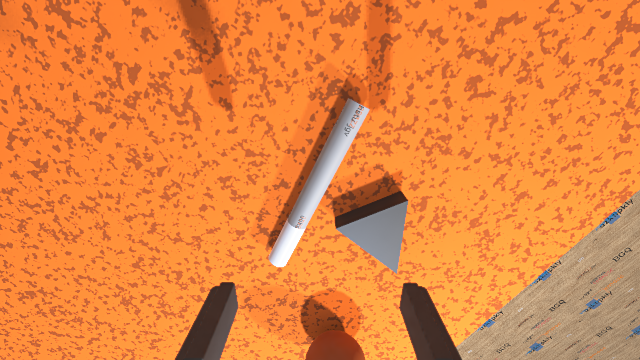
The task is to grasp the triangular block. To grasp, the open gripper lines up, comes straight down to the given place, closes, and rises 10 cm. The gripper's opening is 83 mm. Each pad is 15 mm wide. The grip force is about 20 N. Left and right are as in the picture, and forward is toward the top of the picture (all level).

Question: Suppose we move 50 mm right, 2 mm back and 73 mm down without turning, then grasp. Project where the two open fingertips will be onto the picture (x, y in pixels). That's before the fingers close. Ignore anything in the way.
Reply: (329, 222) and (436, 222)

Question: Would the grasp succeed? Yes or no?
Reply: Yes

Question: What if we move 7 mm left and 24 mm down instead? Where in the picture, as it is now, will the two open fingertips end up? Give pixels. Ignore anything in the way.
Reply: (237, 262) and (377, 262)

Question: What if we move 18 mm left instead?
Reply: (202, 294) and (366, 295)

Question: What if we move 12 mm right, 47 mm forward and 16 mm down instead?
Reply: (259, 197) and (427, 198)
